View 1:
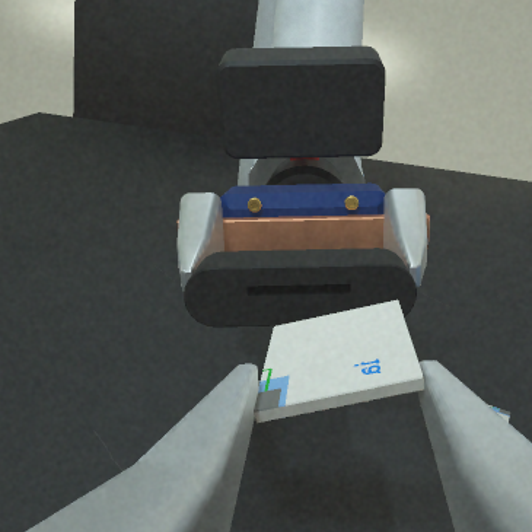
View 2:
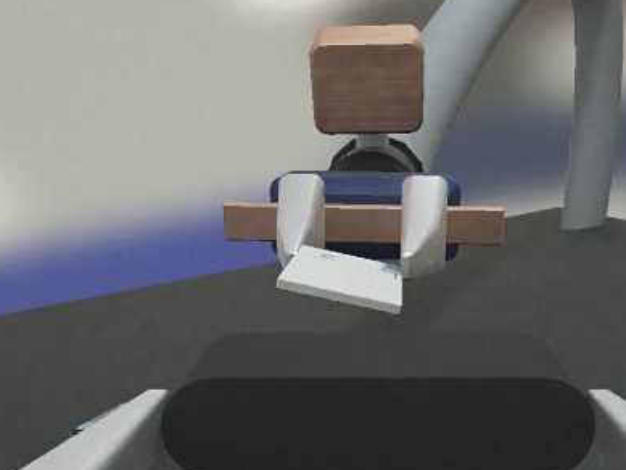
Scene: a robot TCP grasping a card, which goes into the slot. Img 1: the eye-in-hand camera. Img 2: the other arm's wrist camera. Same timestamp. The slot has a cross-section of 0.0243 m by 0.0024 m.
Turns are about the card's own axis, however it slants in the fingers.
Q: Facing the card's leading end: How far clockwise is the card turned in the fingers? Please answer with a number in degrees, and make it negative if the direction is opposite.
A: +12
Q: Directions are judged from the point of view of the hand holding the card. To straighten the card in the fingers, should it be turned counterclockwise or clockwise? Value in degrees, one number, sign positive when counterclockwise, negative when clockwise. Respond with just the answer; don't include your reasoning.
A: -12
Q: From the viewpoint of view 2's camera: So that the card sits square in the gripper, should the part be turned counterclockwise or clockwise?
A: Counterclockwise
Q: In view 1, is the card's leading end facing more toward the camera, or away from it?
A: Away
